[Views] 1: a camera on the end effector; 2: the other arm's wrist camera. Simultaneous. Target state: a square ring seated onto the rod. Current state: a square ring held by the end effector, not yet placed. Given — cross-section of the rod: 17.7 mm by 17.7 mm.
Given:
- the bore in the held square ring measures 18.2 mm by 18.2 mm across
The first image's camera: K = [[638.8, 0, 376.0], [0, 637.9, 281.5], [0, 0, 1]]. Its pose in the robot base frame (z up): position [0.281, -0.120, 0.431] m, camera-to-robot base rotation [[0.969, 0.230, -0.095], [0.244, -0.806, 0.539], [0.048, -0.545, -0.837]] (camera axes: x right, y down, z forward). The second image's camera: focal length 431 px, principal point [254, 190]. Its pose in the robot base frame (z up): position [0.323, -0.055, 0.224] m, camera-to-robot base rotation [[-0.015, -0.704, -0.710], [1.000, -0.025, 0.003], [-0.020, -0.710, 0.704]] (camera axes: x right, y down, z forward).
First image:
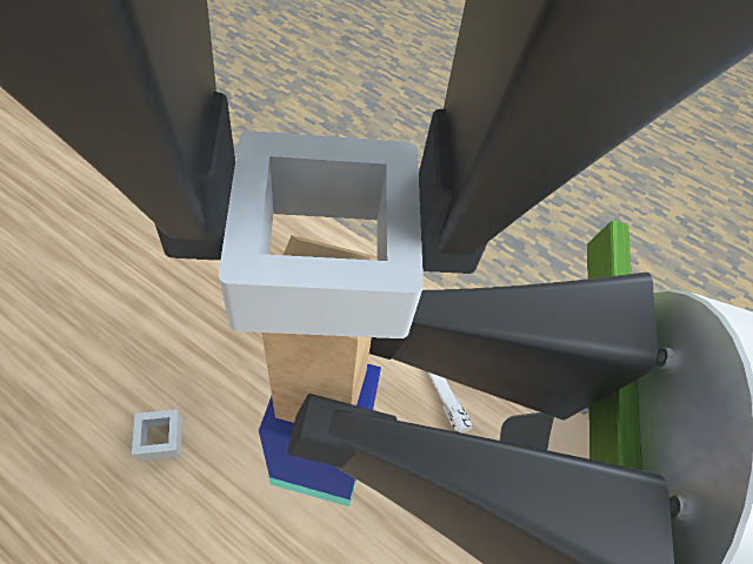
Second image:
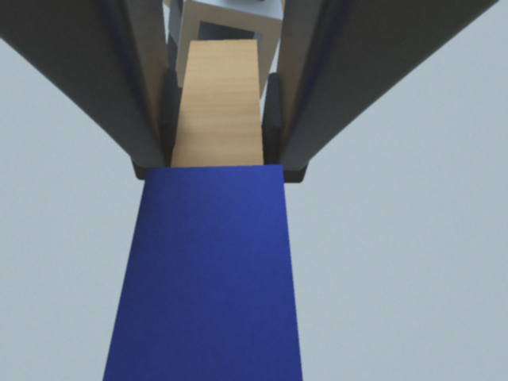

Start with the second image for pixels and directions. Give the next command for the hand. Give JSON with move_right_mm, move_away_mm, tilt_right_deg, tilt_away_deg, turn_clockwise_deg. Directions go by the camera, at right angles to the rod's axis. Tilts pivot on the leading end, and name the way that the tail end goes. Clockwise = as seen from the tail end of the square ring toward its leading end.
{"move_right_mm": 0.0, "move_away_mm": 0.0, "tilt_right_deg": 1, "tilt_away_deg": 2, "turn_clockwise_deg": 14}
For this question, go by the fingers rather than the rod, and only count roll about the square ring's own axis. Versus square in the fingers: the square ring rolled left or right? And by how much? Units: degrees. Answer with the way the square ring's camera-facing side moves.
0.0 degrees
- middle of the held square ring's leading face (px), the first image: [323, 260]
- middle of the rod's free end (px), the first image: [323, 278]
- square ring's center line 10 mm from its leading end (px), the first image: [325, 225]
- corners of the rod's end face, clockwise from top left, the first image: [297, 239], [370, 257], [350, 321], [272, 301]
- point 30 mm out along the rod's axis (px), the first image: [324, 159]
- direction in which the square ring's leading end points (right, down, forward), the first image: [-0.10, 0.51, 0.85]
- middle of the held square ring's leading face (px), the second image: [226, 55]
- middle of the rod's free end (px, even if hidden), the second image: [225, 65]
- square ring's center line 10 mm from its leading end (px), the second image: [226, 38]
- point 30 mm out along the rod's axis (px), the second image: [227, 18]
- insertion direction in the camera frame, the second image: [0.02, 0.73, -0.68]
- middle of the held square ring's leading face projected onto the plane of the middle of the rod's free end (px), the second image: [225, 65]
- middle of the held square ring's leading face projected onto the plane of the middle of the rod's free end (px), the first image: [323, 278]
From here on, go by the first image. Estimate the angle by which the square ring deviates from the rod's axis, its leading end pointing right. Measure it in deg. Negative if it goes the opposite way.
-1.3
